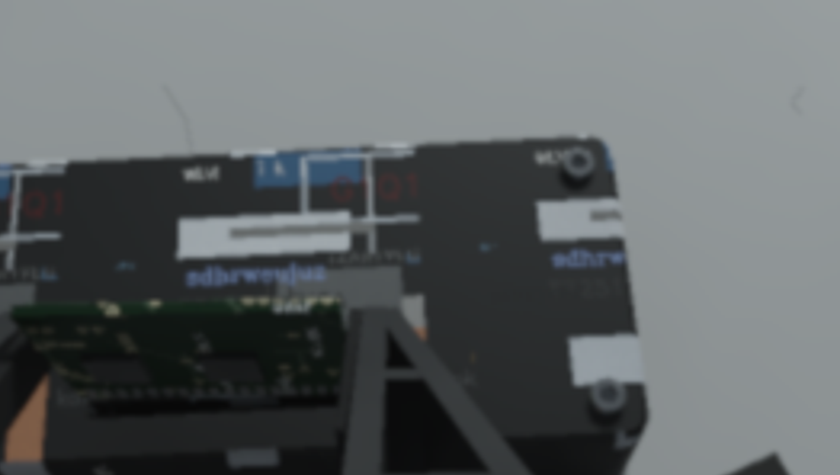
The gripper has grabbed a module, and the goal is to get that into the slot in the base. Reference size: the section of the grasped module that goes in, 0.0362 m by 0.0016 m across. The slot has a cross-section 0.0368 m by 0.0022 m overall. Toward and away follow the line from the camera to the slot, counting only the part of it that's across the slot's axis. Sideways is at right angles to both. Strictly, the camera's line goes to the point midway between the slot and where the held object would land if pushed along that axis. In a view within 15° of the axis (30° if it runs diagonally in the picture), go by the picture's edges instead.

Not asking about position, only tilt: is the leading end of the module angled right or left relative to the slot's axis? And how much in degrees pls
Right, 2 degrees
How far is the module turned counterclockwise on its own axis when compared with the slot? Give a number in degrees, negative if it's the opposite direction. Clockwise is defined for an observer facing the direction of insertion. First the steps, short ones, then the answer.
Across its leading end, its midline runs from (81, 392) to (355, 387)
Matched to the slot, that would run from (80, 397) to (355, 382)
So it's rolled about 2° clockwise
Final answer: -2
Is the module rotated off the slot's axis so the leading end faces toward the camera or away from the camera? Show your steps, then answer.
Leading end at (217, 389)
30 mm back along its center line: (179, 317)
If it were straight, that would be at (183, 304)
The difference has a component of 10.4 px toward the camera
At about 8.24 px/mm, that's 10.4 / 8.24 = 1.3 mm
Its back end leans asin(1.3 / 30) = 2° that way, so its leading end points away from the camera
Final answer: Away
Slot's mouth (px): (225, 404)
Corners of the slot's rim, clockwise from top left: (89, 402), (360, 389), (361, 405), (88, 418)
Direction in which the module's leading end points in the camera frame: [0.04, 0.45, 0.89]
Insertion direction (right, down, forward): [0.02, 0.49, 0.87]
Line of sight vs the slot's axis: 19 degrees
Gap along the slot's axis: 6.0 mm
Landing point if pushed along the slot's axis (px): (223, 404)
